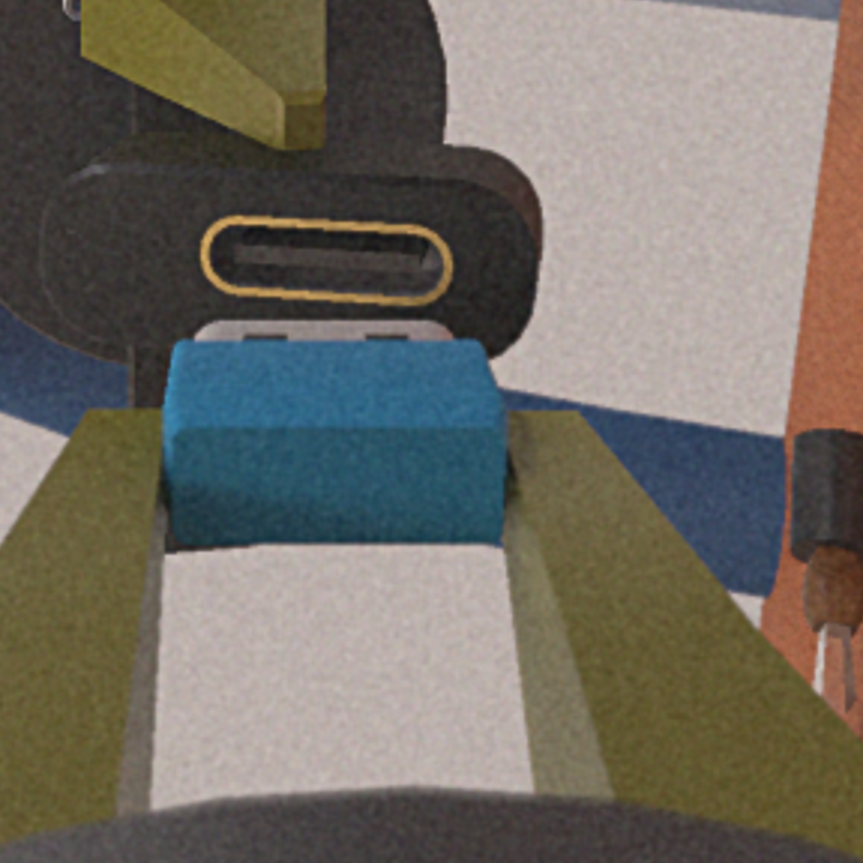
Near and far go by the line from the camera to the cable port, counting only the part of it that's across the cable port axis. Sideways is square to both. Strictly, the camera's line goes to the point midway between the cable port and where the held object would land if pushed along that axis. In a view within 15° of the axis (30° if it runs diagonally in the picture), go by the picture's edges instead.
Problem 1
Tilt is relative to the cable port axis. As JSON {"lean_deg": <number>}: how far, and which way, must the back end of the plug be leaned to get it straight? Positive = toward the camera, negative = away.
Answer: {"lean_deg": -5}
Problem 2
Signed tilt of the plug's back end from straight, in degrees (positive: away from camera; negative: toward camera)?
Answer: -5°
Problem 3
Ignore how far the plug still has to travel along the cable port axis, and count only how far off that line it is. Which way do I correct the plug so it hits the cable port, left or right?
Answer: left
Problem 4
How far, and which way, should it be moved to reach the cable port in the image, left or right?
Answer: 4 mm left
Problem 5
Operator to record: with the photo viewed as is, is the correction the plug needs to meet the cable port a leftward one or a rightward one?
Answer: Leftward
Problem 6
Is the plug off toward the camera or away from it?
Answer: away
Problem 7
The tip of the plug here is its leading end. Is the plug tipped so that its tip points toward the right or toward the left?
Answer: Its tip points toward the left.
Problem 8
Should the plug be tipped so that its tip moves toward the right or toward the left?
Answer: Its tip should move toward the right.
